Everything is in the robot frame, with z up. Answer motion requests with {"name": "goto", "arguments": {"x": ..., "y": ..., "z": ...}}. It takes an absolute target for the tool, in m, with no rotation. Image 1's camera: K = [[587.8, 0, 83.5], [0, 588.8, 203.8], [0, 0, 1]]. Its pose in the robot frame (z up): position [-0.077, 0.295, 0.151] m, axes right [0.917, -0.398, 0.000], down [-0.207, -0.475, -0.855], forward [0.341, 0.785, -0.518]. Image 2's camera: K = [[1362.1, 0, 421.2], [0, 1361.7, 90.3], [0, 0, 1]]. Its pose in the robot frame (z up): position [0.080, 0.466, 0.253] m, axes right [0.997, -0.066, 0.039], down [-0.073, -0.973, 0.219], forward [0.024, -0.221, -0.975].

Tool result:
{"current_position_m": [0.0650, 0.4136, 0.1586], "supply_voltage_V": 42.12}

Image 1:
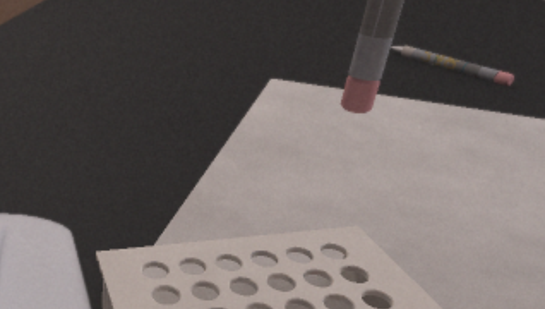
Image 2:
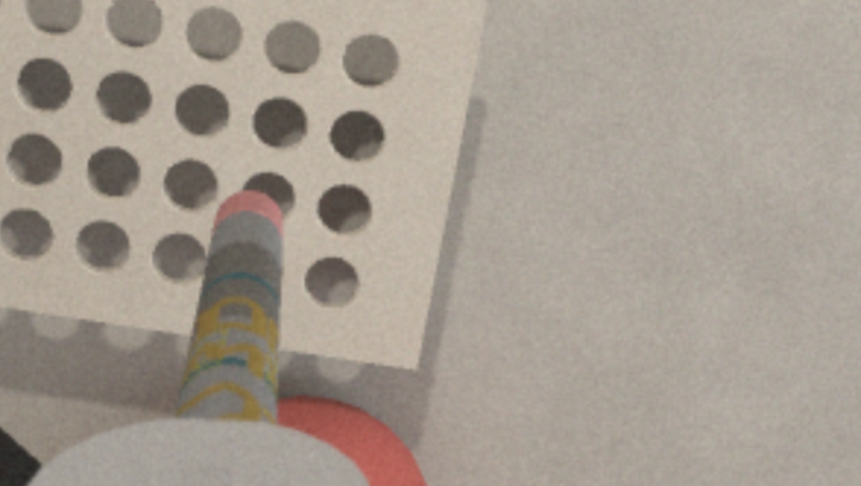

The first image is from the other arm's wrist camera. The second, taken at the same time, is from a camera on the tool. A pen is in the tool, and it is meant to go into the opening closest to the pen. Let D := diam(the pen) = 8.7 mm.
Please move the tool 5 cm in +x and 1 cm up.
{"name": "goto", "arguments": {"x": 0.1150, "y": 0.4136, "z": 0.1686}}

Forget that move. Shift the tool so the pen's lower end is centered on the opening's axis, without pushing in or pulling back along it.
{"name": "goto", "arguments": {"x": 0.0648, "y": 0.4111, "z": 0.1586}}
